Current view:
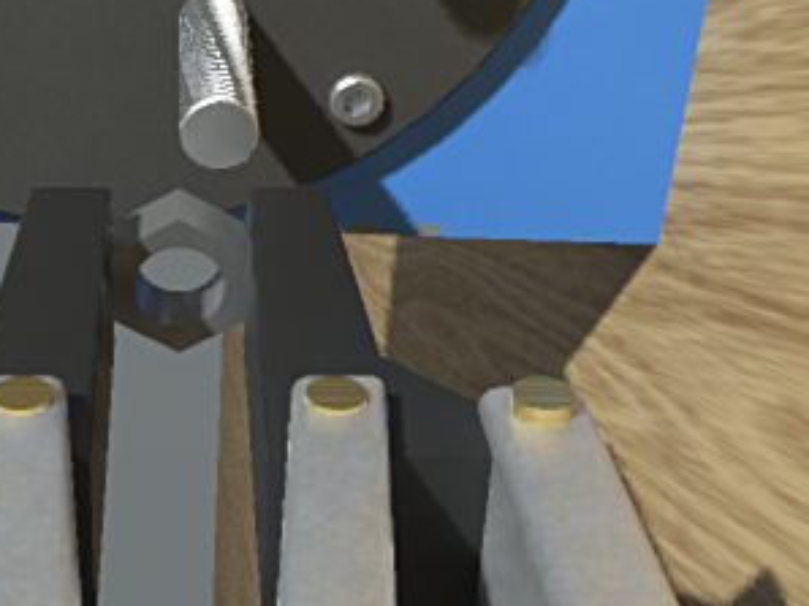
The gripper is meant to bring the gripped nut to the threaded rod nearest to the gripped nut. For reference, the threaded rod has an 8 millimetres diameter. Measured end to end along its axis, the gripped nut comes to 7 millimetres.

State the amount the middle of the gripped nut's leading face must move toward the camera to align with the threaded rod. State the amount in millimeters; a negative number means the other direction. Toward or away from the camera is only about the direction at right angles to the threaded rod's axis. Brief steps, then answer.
Leading end at [179, 253], threaded rod at [219, 135]
Gap along the axis ≈ 2.3 mm
Pushed straight on, it lands at [179, 242]
Its miss has a component of 106.3 px away from the camera
Scale that way ≈ 9.05 px/mm
Offset = 106.3 / 9.05 = 11.7 mm
=> 11.7
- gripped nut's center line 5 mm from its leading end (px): [179, 278]
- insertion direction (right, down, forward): [0.00, -0.49, 0.87]
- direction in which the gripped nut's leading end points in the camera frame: [0.00, -0.49, 0.87]
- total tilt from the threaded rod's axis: 0 degrees
